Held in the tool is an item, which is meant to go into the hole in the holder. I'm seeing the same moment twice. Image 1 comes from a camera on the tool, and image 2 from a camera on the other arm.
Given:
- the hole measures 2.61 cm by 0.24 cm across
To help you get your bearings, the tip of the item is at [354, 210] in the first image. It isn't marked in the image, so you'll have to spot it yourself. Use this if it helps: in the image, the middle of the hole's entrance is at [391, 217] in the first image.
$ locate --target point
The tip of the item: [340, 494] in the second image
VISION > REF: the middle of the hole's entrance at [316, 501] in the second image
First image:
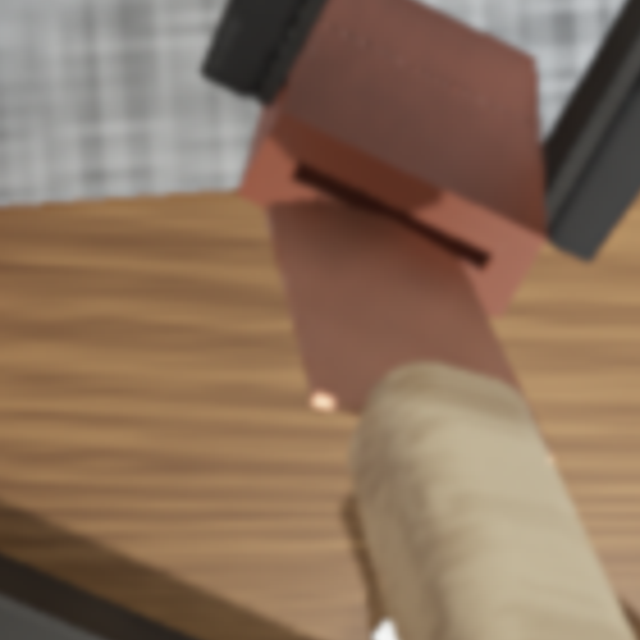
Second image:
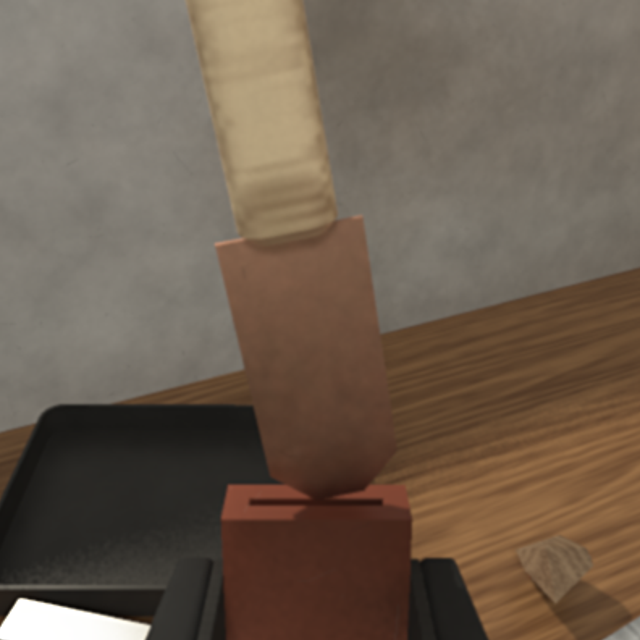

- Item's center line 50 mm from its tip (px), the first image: [425, 405]
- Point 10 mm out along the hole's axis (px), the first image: [387, 253]
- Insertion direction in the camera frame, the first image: [0.00, -0.29, 0.96]
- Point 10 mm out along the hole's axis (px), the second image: [316, 456]
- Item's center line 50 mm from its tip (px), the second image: [294, 260]
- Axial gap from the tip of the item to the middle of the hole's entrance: 1.0 mm
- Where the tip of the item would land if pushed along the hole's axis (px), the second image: [340, 499]
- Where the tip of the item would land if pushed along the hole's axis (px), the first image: [354, 206]
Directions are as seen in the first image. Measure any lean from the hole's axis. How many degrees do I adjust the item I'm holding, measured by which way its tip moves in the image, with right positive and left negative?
11.4°
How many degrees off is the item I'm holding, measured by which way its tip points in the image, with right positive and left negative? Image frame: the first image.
-11.4°
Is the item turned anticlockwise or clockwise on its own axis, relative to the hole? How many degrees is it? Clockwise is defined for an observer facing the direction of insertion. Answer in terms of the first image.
Anticlockwise, 5.5°
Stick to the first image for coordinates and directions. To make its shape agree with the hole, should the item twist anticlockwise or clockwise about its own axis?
Clockwise
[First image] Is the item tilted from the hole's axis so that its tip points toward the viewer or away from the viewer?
Away
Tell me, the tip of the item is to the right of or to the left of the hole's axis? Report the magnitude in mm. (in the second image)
Right, 4.6 mm
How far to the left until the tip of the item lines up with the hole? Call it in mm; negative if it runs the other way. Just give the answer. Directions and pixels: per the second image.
4.6
